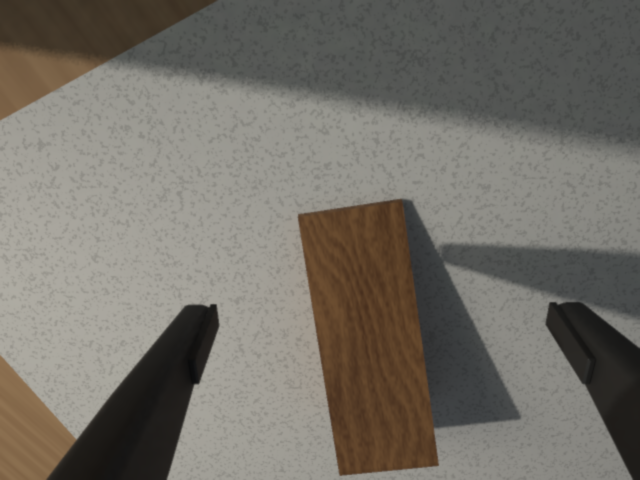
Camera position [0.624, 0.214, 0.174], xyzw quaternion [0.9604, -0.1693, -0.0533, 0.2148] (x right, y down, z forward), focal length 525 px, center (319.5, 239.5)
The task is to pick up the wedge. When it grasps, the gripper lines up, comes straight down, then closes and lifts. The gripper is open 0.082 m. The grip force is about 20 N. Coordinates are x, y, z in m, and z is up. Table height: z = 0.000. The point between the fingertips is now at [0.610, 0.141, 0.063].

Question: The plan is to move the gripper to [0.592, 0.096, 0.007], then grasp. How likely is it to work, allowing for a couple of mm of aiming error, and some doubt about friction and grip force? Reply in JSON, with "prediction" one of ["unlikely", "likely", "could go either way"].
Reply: {"prediction": "likely"}

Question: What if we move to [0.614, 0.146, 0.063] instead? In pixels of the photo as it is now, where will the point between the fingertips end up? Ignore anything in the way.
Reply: [388, 293]

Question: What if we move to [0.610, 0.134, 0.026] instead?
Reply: [378, 266]

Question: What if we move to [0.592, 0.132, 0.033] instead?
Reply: [328, 298]

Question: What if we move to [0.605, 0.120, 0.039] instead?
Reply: [378, 328]

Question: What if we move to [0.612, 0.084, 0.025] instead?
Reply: [427, 380]

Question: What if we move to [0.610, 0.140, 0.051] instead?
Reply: [376, 292]
